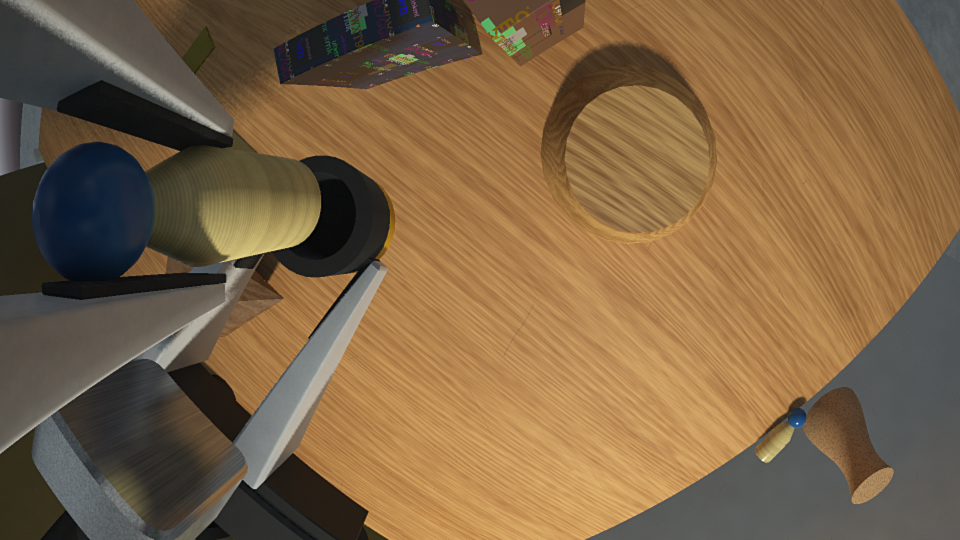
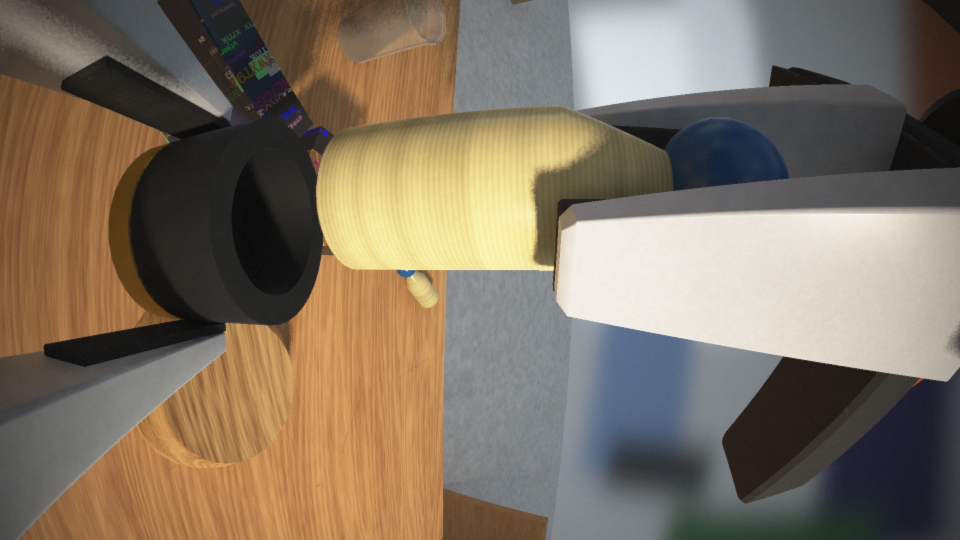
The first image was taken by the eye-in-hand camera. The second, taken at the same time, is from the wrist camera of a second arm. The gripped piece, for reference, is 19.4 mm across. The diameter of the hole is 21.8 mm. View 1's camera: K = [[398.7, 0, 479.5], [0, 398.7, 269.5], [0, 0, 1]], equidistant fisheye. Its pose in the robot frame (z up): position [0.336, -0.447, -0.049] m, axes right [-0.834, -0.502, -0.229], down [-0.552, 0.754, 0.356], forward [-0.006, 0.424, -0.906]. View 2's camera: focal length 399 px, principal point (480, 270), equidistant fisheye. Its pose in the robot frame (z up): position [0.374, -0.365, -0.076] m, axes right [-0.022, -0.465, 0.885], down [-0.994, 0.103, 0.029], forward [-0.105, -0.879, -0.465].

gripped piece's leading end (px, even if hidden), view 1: (284, 202)
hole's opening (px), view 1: (314, 215)
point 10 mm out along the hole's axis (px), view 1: (296, 211)
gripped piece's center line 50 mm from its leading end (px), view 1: (76, 214)
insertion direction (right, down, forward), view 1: [0.02, -0.04, 1.00]
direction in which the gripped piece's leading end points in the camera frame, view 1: [0.10, -0.16, 0.98]
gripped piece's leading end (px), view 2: (355, 198)
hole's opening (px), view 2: (277, 221)
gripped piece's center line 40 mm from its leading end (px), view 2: (666, 187)
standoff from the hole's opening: 12.7 mm
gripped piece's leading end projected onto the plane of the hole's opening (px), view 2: (278, 204)
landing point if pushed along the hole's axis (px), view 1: (308, 209)

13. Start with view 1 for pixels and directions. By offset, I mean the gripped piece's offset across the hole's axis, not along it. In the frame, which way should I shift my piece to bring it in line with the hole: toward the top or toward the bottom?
bottom

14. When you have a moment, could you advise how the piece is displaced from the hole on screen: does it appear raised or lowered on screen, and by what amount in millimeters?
Raised, 1.2 mm

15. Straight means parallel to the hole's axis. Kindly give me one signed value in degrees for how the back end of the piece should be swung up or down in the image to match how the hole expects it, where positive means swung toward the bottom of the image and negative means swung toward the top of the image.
-8°

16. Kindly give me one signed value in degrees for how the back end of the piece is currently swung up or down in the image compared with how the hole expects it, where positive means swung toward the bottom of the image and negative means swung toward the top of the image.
+8°

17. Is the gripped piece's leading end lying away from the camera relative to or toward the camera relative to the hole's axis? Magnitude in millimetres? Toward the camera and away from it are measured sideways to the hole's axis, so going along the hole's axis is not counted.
away, 2.2 mm

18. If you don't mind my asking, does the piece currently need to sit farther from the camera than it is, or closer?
closer

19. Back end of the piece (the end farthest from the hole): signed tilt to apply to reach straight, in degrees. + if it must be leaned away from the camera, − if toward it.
-3°

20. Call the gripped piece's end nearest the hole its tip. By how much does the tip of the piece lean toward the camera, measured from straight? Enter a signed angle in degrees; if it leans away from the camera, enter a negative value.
3°

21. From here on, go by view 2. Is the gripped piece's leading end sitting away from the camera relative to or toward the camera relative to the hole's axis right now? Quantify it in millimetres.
away, 0.6 mm
